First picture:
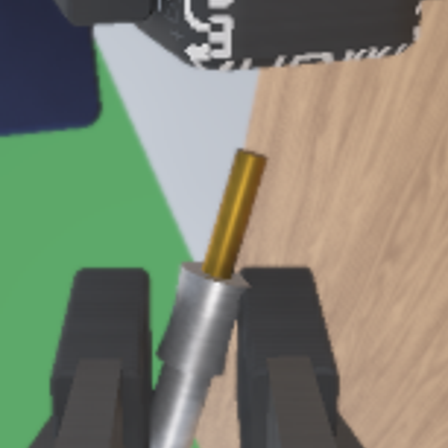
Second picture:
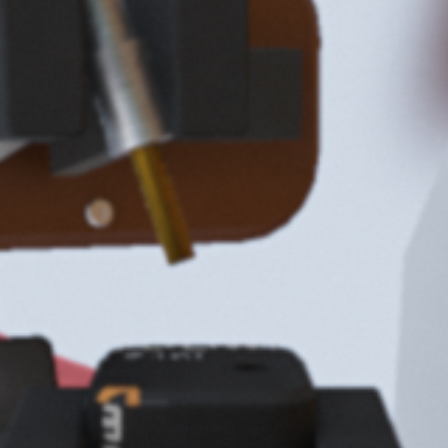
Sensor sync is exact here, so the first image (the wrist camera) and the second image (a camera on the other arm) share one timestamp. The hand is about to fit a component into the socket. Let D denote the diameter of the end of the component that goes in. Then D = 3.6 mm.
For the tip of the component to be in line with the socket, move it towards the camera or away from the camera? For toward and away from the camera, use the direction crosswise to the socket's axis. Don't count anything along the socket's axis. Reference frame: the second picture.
towards

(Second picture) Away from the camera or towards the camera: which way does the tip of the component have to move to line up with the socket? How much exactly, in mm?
3.5 mm towards

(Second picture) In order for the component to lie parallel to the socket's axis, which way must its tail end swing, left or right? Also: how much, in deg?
19° right

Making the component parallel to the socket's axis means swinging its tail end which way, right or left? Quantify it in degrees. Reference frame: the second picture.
19° right

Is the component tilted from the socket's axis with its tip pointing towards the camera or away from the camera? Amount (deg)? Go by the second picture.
4° towards
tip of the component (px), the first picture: (252, 153)
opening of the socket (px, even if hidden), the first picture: (313, 29)
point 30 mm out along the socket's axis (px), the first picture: (303, 285)
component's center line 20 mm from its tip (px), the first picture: (201, 324)
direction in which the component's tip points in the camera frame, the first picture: [0.27, -0.91, -0.31]
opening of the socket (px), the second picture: (252, 367)
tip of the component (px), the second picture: (182, 262)
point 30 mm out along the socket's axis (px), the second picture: (255, 98)
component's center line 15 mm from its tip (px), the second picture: (140, 135)
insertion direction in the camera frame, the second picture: [0.00, 0.96, 0.29]
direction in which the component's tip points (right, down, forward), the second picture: [0.32, 0.92, 0.21]
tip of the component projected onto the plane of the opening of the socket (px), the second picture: (183, 361)
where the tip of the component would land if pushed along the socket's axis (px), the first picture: (254, 42)

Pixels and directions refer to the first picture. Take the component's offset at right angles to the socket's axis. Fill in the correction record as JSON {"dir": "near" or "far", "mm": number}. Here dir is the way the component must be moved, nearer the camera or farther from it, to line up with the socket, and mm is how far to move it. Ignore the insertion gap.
{"dir": "far", "mm": 6.4}

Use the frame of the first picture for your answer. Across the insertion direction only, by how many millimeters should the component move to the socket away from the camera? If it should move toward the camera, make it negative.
+6.4 mm
